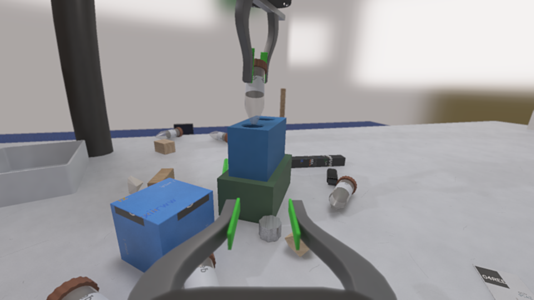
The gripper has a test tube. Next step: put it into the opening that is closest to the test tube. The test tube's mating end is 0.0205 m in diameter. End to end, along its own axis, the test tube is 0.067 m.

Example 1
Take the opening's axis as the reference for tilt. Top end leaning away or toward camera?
away
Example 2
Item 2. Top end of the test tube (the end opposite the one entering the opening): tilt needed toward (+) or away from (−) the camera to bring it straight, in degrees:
25°
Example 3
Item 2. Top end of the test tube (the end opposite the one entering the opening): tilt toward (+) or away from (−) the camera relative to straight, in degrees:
-25°
